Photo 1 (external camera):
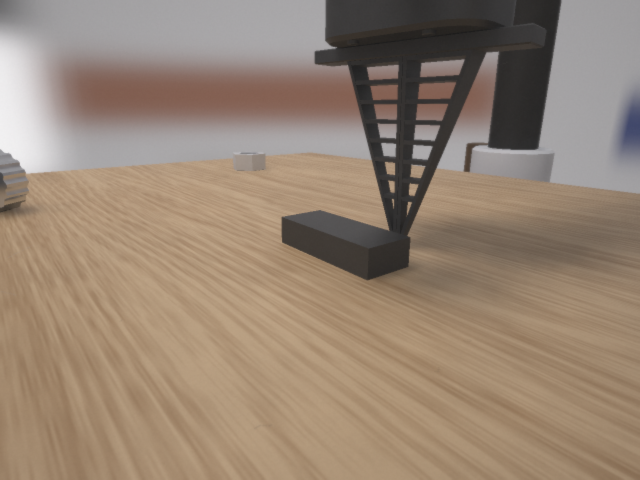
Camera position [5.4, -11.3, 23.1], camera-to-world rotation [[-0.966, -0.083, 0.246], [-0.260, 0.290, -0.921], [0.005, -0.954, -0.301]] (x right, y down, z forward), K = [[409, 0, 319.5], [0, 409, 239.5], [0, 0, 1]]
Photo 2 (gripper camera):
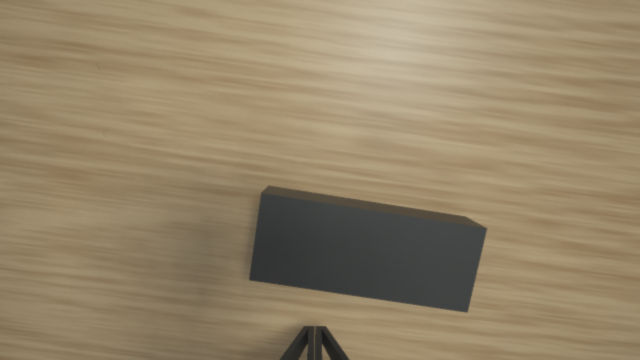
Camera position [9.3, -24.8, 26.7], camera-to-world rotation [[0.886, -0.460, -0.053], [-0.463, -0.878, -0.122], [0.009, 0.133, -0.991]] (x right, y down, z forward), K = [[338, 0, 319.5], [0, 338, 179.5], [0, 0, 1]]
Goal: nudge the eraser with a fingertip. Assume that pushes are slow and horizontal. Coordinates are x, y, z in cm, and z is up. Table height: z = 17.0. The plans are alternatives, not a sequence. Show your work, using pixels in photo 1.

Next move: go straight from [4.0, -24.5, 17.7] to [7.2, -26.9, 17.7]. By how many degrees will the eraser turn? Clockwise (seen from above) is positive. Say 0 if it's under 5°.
Center of mass: [340, 240]
Path: [465, 282] to [377, 251]
Looking along the push, its line passes 0.1 cm right of the center of mass.
That leaves almost no lever to turn it.
Answer: 0

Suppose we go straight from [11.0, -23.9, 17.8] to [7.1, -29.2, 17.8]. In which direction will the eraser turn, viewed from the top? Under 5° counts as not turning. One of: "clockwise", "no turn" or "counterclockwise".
Center of mass: [340, 240]
Path: [261, 264] to [387, 233]
Looking along the push, its line passes 1.0 cm right of the center of mass.
Pushing on the right turns it counterclockwise.
Answer: counterclockwise

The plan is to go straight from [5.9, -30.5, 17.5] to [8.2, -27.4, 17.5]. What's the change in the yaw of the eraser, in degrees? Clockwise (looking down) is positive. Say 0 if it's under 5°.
Center of mass: [340, 240]
Path: [415, 233] to [355, 250]
Looking along the push, its line passes 1.2 cm left of the center of mass.
Pushing on the left turns it clockwise.
Answer: 25

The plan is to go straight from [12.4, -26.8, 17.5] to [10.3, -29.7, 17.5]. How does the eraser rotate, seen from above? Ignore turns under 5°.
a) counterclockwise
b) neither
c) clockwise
Center of mass: [340, 240]
Path: [257, 245] to [321, 231]
Looking along the push, its line passes 1.9 cm left of the center of mass.
Pushing on the left turns it clockwise.
Answer: c

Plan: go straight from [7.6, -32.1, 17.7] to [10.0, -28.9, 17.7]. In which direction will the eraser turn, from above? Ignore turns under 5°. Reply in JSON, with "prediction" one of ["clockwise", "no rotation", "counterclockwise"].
Center of mass: [340, 240]
Path: [383, 220] to [322, 233]
Looking along the push, its line passes 1.2 cm right of the center of mass.
Pushing on the right turns it counterclockwise.
Answer: {"prediction": "counterclockwise"}
